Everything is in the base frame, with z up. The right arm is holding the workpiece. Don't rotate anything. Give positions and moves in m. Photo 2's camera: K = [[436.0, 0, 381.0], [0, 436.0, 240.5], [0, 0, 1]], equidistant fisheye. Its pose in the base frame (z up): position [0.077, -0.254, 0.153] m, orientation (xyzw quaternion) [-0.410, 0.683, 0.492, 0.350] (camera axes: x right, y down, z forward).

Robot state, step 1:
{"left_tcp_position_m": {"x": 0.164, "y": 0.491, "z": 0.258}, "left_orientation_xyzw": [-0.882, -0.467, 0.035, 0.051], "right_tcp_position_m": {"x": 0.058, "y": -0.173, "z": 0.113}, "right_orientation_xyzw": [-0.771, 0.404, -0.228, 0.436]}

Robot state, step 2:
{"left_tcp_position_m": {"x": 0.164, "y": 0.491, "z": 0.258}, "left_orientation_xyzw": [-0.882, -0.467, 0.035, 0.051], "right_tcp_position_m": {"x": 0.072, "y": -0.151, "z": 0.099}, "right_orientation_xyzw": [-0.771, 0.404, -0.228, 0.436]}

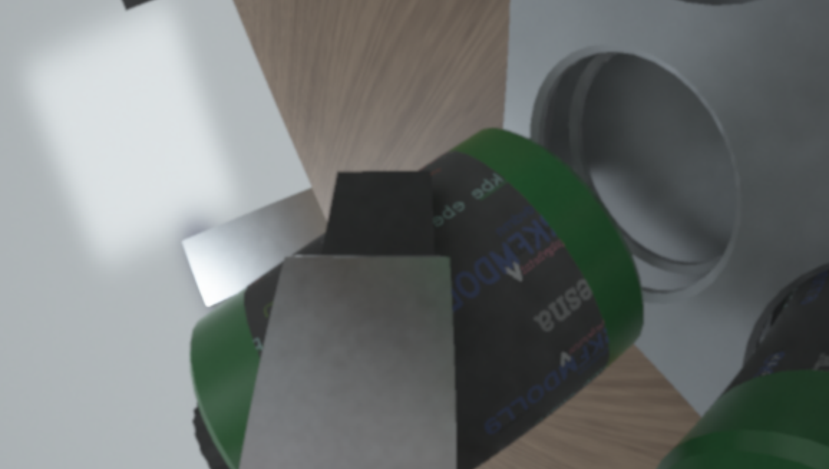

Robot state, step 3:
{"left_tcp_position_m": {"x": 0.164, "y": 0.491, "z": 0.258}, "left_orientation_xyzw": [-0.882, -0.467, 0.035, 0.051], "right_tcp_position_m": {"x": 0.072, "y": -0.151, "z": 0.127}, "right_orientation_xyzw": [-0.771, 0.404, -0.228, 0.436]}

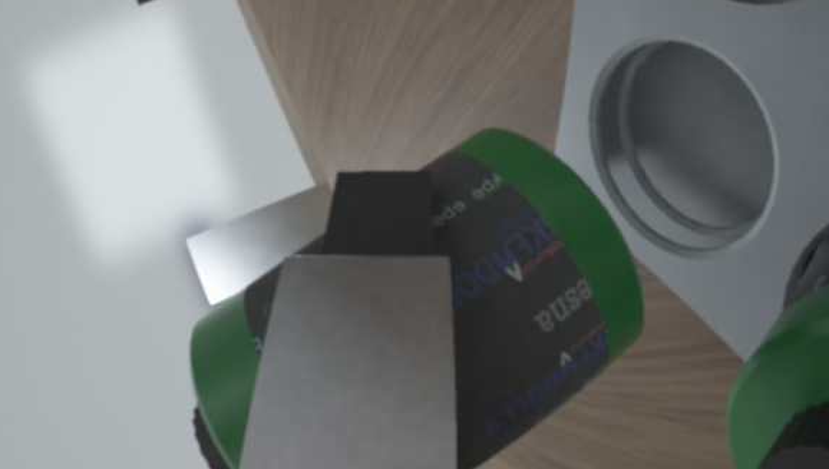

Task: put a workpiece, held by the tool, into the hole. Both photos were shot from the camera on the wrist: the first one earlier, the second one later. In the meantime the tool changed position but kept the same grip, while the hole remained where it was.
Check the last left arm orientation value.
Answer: [-0.882, -0.467, 0.035, 0.051]

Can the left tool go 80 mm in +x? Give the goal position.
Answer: {"x": 0.244, "y": 0.491, "z": 0.258}

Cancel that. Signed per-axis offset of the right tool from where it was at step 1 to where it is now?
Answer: {"x": 0.014, "y": 0.022, "z": 0.014}
